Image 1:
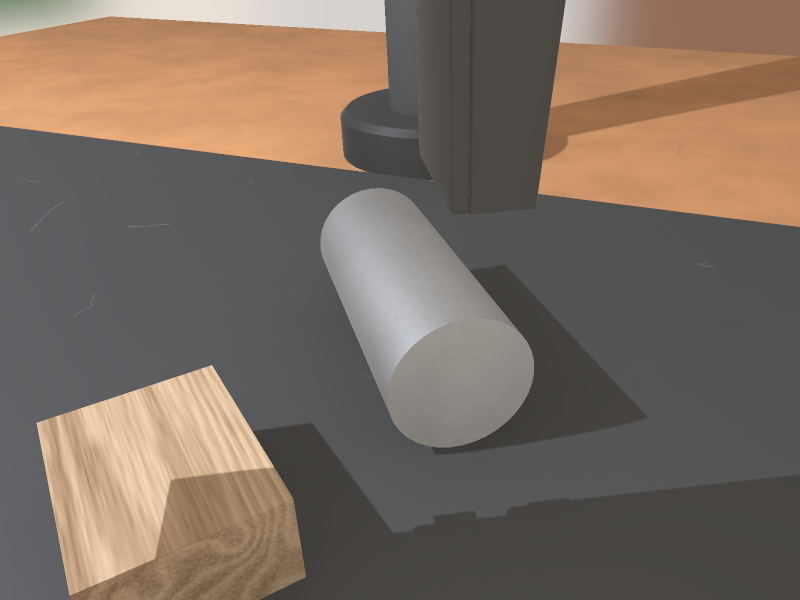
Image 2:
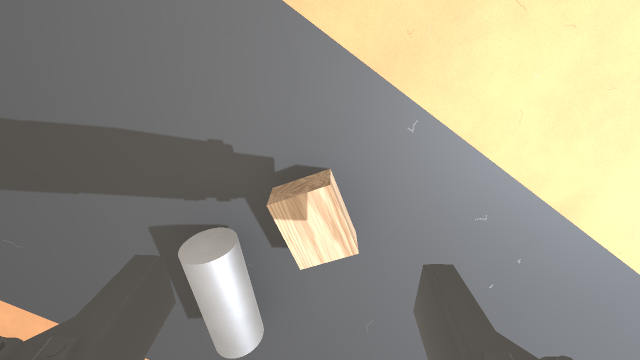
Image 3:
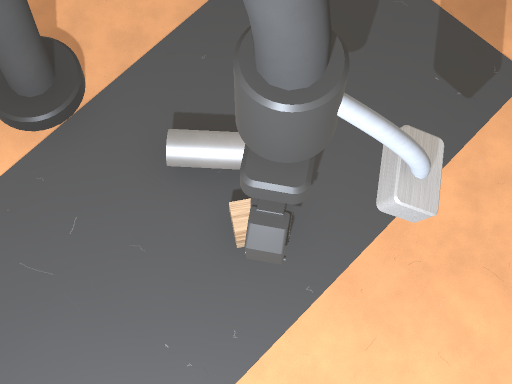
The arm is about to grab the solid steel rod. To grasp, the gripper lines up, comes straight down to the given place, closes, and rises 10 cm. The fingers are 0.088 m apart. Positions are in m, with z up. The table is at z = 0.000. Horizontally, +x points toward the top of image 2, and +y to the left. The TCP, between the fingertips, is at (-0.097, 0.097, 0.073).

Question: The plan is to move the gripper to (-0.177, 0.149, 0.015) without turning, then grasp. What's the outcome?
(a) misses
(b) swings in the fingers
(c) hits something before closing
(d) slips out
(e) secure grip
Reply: e

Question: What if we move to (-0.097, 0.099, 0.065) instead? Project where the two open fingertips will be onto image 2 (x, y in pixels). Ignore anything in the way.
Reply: (174, 264) and (406, 272)

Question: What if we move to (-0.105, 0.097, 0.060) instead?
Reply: (190, 271) and (406, 278)

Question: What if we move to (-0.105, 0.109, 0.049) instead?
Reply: (173, 255) and (373, 261)

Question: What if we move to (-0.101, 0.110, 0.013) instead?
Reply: (200, 204) and (362, 208)

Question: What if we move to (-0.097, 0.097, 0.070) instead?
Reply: (174, 275) and (415, 282)
